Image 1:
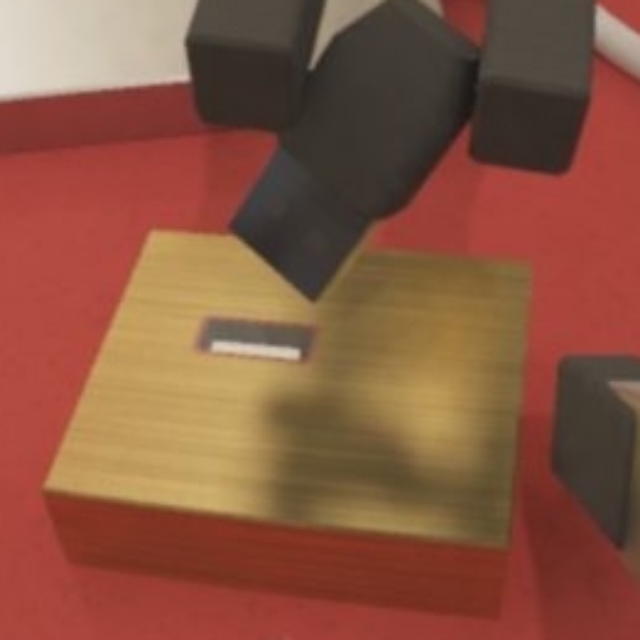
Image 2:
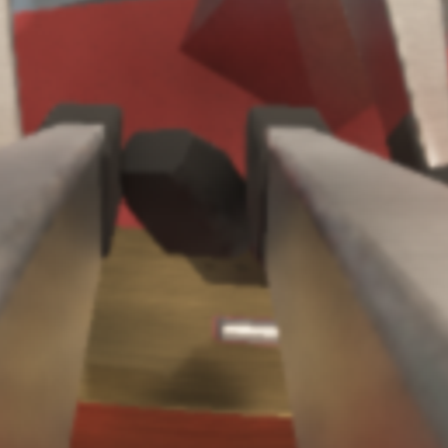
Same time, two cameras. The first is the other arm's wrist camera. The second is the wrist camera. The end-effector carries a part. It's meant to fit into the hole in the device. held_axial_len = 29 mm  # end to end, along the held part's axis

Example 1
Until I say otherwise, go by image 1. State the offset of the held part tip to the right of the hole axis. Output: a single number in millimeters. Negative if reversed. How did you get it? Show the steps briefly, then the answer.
Tip at x=278, y=261, hole at x=256, y=338
Gap along the axis ≈ 11.7 mm
Pushed straight in, it lands at x=286, y=342
Its miss has a component of 29.1 px to the right
Scale that way ≈ 9.21 px/mm
Offset = 29.1 / 9.21 = 3.2 mm
Answer: +3.2
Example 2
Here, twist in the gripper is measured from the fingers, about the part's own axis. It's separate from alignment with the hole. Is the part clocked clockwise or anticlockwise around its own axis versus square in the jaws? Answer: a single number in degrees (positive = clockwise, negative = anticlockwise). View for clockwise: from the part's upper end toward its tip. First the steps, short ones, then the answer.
Across its tip, its midline runs from x=235, y=223 to x=322, y=299
Square in the fingers, that would run from x=227, y=230 to x=328, y=291
So it's rolled about 20° clockwise
Answer: +20
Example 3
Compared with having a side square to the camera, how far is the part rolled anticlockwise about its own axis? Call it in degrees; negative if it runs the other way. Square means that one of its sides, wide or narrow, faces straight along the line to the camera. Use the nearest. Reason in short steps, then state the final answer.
Across its tip, its midline runs from x=235, y=223 to x=322, y=299
Square to the camera, that would run from x=229, y=227 to x=327, y=294
So it's rolled about 14° clockwise
Answer: -14
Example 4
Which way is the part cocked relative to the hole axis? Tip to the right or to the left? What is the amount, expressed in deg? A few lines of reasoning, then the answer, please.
Tip at x=278, y=261
20 mm back along its center line: x=382, y=106
If it were straight, that would be at x=262, y=95
The difference has a component of 120.8 px to the right
At about 10.85 px/mm, that's 120.8 / 10.85 = 11.1 mm
Its upper end leans asin(11.1 / 20) = 34° that way, so its tip points to the left
Answer: 34 degrees left
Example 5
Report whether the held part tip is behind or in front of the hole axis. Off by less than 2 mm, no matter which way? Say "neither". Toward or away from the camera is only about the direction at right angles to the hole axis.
neither
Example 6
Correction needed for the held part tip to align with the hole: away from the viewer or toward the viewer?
Away
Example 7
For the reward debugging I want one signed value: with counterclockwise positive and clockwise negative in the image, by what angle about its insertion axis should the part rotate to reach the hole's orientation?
22°
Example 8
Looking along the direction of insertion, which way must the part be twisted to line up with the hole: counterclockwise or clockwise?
counterclockwise
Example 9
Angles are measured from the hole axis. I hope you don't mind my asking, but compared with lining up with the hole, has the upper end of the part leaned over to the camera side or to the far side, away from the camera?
Far side
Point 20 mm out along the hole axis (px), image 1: x=239, y=193
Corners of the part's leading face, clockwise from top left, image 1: x=224, y=228, x=246, y=218, x=331, y=293, x=312, y=306
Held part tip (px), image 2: x=245, y=273
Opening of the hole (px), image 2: x=255, y=331
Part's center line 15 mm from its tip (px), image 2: x=202, y=216
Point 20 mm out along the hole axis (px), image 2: x=276, y=231
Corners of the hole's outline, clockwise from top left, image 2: x=216, y=317, x=293, y=322, x=296, y=344, x=216, y=339
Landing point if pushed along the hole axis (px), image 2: x=234, y=329
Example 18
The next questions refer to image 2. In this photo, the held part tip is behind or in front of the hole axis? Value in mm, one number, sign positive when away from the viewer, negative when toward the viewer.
-0.6
